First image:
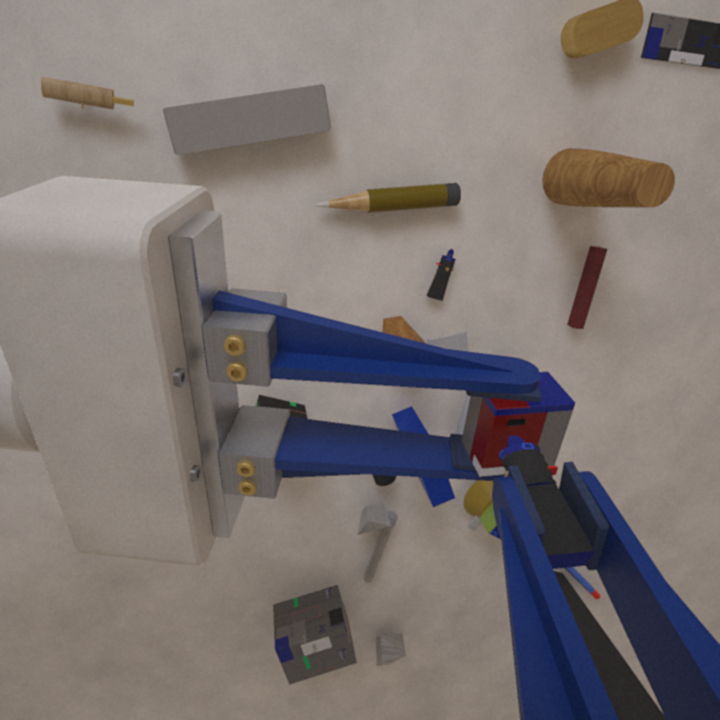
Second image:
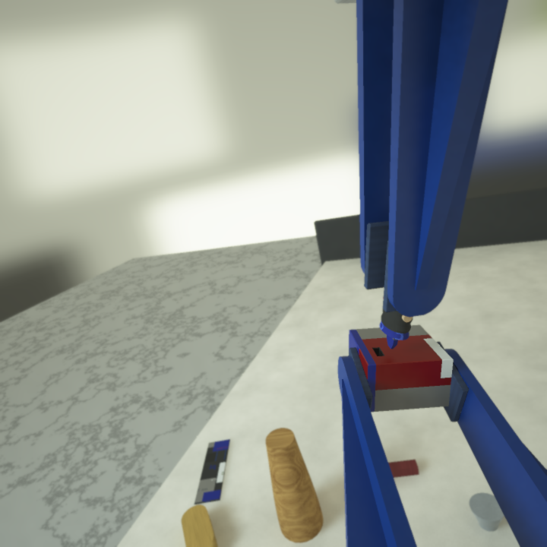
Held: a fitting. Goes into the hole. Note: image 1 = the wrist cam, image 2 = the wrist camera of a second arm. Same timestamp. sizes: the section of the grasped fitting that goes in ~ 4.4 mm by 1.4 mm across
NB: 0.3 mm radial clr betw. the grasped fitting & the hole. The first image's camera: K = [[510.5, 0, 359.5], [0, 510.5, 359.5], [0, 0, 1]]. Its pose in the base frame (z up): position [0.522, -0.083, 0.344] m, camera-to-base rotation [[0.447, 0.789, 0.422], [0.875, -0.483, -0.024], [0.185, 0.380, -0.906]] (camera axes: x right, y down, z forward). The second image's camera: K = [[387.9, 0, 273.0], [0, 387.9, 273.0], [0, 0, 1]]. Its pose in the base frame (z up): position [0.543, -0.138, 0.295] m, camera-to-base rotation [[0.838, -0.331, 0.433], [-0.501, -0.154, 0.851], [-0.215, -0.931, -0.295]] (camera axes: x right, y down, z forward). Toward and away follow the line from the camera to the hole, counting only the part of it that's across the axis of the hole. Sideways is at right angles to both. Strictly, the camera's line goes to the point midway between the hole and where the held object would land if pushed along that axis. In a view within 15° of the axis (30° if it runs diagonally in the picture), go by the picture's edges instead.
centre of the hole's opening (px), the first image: (516, 422)
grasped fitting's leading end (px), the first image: (512, 436)
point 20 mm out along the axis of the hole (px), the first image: (552, 474)
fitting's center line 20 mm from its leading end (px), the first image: (538, 497)
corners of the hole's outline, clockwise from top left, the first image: (508, 420), (525, 418), (524, 424), (507, 425)
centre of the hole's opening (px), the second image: (378, 351)
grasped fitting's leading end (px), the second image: (390, 347)
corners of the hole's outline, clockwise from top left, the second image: (372, 348), (379, 347), (384, 355), (377, 356)
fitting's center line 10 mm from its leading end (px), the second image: (396, 317)
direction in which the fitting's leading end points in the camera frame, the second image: [-0.06, 0.92, 0.38]
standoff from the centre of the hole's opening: 2 mm
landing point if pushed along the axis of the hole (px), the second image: (390, 353)
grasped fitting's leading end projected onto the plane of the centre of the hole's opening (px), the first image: (509, 431)
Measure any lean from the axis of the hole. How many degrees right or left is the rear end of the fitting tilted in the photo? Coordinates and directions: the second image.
7° right.
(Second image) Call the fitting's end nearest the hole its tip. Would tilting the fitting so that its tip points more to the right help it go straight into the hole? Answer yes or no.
yes
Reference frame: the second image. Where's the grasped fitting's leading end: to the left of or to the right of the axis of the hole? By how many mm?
3 mm right
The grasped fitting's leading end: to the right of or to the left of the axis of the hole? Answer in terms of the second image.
right
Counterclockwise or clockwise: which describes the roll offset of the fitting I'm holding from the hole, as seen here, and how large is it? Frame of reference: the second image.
Counterclockwise, 7°.
